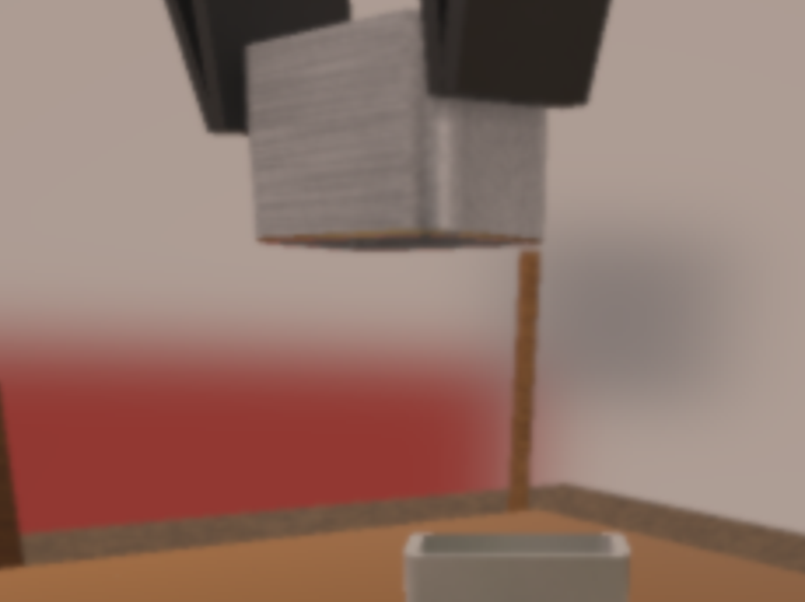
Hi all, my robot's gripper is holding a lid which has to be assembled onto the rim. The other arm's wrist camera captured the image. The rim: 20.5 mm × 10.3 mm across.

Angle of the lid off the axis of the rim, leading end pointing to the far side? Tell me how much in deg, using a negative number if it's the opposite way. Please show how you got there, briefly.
If it were straight, the lid would be seen about 92° from end-on
It's seen about 93° from end-on
Its tail end leans 93 - 92 = 1° to the far side, so its leading end points to the near side
Answer: -1
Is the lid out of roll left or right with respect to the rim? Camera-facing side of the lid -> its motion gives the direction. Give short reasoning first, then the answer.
Across its leading end, its midline runs from [326, 237] to [458, 249]
Matched to the rim, that would run from [386, 237] to [404, 249]
So it's rolled about 43° left
Answer: left
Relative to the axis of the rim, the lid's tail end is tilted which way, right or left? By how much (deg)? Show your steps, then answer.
Leading end at [396, 243]
10 mm back along its center line: [393, 109]
If it were straight, that would be at [390, 108]
The difference has a component of 2.8 px right
At about 12.06 px/mm, that's 2.8 / 12.06 = 0.2 mm
Its tail end leans asin(0.2 / 10) = 1° that way, so its leading end points left
Answer: 1° right
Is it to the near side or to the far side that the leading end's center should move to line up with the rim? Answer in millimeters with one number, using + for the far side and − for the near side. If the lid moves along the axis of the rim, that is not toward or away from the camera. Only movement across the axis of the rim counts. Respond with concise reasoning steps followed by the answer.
Leading end at [396, 243], rim at [517, 544]
Gap along the axis ≈ 25.0 mm
Pushed straight on, it lands at [408, 534]
Its miss has a component of 10.7 px to the far side
Scale that way ≈ 2.15 px/mm
Offset = 10.7 / 2.15 = 5.0 mm
Answer: -5.0
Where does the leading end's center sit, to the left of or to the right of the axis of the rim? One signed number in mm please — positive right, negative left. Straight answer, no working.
-10.3
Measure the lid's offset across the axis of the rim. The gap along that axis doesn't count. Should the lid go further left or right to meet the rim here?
right
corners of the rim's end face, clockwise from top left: [411, 533], [622, 533], [632, 556], [401, 556]
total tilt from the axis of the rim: 2°
